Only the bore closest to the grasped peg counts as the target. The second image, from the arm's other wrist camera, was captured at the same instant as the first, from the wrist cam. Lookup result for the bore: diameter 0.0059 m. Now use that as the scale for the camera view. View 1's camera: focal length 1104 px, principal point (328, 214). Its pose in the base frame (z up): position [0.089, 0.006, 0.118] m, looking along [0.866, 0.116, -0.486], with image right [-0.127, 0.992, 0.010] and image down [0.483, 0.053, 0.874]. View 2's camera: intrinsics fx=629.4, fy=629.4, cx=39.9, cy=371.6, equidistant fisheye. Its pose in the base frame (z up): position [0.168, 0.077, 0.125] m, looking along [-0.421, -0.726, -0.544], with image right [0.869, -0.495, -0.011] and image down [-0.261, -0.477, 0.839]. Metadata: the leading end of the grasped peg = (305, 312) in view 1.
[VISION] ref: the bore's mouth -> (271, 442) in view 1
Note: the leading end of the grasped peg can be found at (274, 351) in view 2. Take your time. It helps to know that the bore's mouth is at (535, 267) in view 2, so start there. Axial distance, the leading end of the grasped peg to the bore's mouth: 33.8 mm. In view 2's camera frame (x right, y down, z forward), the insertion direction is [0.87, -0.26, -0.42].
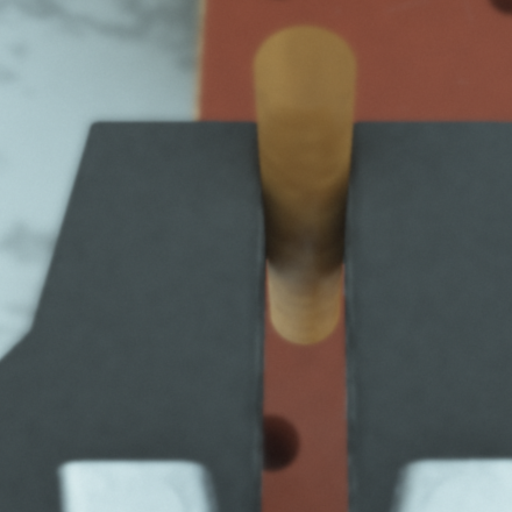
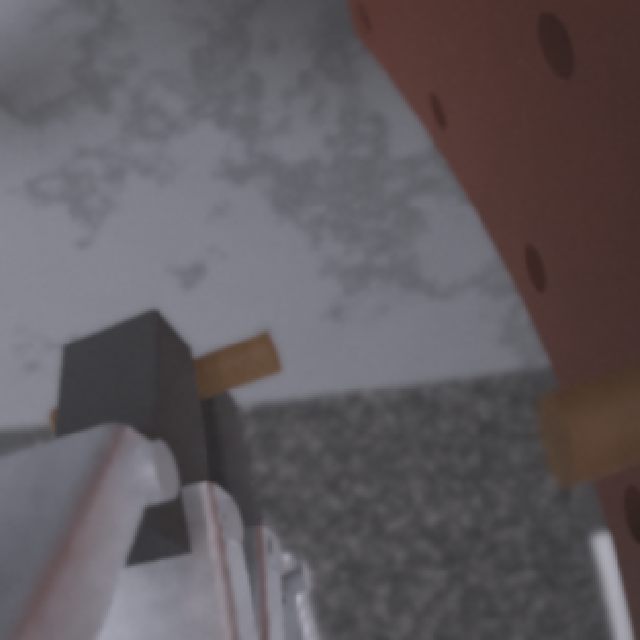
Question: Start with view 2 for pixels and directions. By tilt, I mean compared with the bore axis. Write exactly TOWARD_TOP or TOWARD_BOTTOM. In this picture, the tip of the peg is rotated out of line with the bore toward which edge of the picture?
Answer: TOWARD_TOP
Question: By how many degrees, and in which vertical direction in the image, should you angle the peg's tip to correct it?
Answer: 4° down
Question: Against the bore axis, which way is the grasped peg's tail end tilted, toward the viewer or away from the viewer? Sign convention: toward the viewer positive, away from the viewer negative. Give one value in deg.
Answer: -5
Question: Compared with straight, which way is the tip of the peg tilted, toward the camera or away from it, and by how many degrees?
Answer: Toward the camera, 5°
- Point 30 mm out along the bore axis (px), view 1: (303, 324)
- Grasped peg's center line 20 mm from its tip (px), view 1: (305, 172)
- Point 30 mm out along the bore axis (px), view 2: (303, 337)
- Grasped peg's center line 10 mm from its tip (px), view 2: (197, 378)
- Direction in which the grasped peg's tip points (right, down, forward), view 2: [0.81, -0.32, -0.49]
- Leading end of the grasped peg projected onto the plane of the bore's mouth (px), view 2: (537, 273)
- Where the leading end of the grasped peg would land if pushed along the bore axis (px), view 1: (268, 449)
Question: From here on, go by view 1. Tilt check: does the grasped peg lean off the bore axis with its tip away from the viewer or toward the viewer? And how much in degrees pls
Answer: 2° away
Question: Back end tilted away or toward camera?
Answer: toward
